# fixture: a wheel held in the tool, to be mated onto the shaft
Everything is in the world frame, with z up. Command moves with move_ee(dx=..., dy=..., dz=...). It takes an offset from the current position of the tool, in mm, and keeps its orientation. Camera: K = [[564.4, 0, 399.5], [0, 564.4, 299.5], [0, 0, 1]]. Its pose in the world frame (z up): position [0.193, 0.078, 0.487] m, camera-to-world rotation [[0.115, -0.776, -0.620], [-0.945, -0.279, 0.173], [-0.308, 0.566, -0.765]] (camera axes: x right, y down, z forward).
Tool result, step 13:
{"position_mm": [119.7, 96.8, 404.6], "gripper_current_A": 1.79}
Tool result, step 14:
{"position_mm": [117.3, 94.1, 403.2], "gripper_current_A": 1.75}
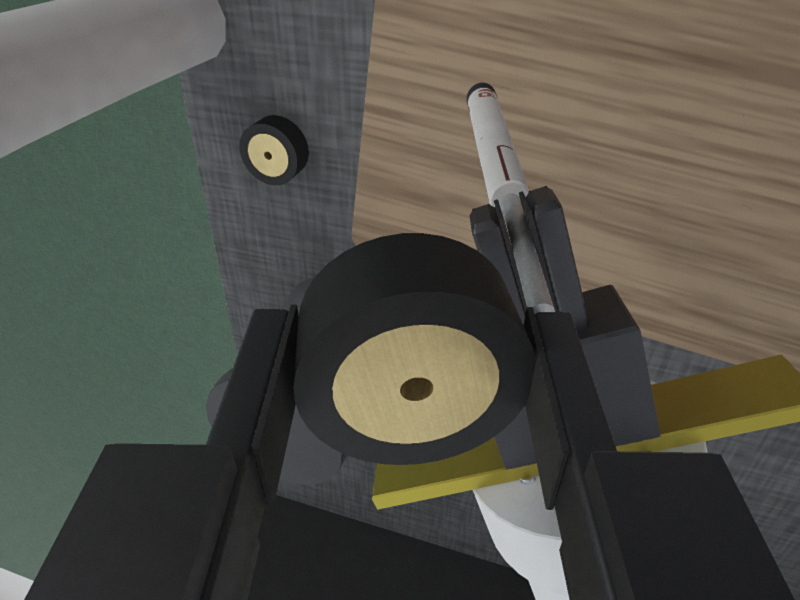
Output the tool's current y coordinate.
94.1 mm

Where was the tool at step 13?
[119.7, 96.8, 404.6]

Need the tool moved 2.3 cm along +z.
move_ee(dx=0.0, dy=0.0, dz=23.0)
